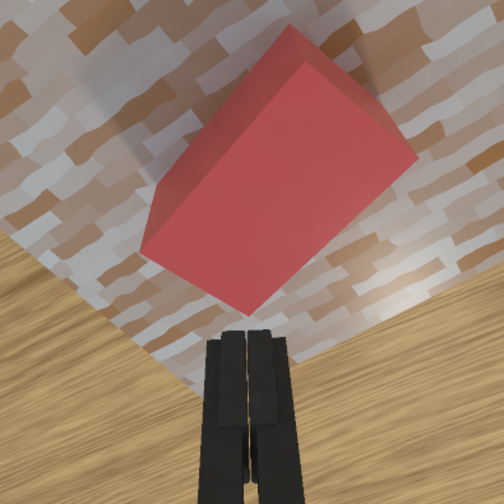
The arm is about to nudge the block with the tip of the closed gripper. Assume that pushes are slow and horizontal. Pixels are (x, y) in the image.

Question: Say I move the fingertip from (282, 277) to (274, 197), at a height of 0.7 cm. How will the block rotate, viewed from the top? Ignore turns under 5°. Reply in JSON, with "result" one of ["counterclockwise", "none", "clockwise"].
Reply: {"result": "clockwise"}
